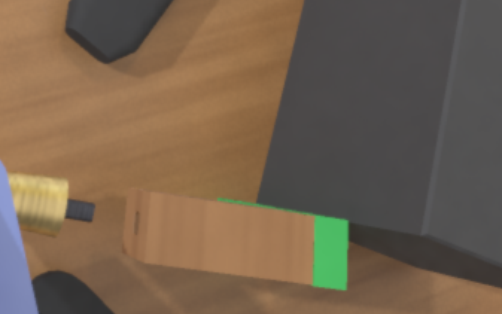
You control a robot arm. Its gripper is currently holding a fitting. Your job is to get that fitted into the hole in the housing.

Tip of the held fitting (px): (92, 212)
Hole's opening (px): (135, 223)
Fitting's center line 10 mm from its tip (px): (41, 203)
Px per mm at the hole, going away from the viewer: 2.3
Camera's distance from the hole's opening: 13.3 cm
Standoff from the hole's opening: 7.3 mm
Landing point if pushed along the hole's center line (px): (128, 218)
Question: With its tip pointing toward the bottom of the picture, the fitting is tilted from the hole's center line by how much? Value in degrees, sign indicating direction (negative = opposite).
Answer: 2
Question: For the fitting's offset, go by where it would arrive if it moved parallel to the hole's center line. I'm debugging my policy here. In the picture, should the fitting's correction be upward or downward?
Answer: Downward
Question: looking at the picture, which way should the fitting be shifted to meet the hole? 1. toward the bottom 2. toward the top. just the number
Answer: 1
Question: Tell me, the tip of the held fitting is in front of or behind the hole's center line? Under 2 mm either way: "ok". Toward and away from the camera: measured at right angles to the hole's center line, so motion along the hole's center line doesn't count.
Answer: Behind
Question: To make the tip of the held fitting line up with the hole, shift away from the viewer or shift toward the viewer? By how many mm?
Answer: 3.3 mm toward
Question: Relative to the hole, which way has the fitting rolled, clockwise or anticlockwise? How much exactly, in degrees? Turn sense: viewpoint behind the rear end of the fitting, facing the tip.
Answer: Hard to tell from this view: somewhere between 28° clockwise and 6° anticlockwise. I'd look again from closer, or from another side.
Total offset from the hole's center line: 3.3 mm
